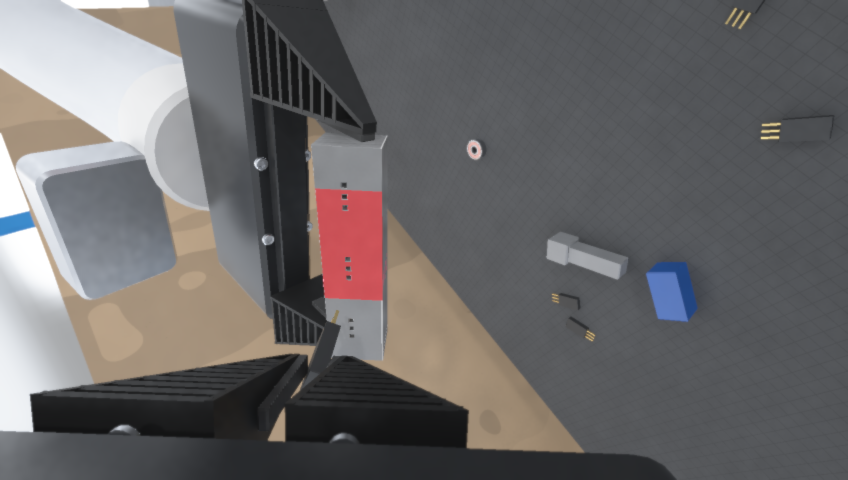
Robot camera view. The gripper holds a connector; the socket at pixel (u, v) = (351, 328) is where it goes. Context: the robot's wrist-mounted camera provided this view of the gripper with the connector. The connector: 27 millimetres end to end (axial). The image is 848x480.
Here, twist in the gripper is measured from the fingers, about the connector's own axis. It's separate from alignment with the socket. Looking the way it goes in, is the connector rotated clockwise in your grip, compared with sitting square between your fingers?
Yes
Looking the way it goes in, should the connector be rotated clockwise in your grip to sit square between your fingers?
No
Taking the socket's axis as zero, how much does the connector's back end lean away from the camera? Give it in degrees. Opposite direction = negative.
+2
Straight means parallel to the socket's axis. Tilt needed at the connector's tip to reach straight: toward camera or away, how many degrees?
Away, 2°
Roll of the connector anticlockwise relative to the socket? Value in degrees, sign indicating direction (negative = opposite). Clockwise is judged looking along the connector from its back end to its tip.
-23
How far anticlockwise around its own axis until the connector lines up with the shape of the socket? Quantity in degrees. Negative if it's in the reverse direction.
+23
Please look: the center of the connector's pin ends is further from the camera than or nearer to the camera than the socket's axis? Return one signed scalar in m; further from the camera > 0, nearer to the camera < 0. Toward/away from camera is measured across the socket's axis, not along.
-0.0078
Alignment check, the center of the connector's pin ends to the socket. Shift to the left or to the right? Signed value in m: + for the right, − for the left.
+0.0066
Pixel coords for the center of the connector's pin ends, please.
(333, 318)
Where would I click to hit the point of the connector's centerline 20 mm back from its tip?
(318, 366)
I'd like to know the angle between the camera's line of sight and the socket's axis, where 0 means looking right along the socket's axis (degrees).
42°
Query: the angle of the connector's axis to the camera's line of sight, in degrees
43°
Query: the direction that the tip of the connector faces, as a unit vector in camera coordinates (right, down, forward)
[0.02, -0.49, 0.87]
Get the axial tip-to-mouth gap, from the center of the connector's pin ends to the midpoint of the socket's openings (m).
0.0065 m
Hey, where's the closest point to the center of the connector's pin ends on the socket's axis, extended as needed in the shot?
(347, 341)
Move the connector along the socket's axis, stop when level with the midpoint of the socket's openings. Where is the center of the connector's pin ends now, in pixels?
(338, 306)
